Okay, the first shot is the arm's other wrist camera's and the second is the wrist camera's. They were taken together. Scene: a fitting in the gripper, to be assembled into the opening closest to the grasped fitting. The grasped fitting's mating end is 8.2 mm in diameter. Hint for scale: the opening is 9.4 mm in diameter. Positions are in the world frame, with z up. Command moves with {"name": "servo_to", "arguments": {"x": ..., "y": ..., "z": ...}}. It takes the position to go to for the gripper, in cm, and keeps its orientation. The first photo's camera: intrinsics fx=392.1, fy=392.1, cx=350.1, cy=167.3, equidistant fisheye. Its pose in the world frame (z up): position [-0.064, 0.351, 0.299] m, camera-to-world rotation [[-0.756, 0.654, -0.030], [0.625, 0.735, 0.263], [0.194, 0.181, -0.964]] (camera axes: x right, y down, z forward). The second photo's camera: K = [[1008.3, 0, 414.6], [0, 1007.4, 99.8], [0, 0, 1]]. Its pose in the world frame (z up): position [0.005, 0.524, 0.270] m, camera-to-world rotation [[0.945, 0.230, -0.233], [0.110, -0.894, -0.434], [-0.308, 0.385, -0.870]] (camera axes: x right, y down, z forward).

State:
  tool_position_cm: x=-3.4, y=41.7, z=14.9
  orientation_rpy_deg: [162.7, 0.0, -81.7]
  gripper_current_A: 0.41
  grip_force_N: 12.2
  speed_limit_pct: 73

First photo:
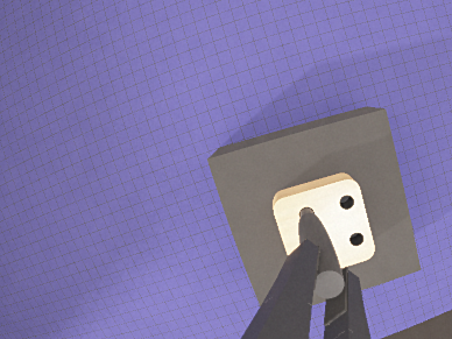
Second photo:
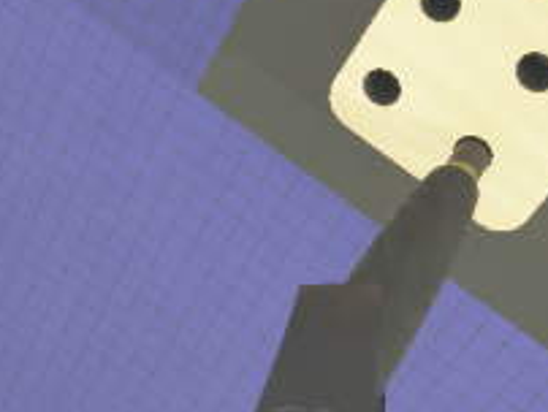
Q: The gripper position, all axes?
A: x=-3.4, y=41.7, z=14.9
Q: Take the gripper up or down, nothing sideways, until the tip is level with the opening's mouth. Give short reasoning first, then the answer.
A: Now at x=-3.4, y=41.7, z=14.9
Move by x=0.0, y=0.0, z=-0.1
x: -3.4 + 0.0 = -3.4
y: 41.7 + 0.0 = 41.7
z: 14.9 - 0.1 = 14.8
Final answer: {"name": "servo_to", "arguments": {"x": -3.4, "y": 41.7, "z": 14.8}}
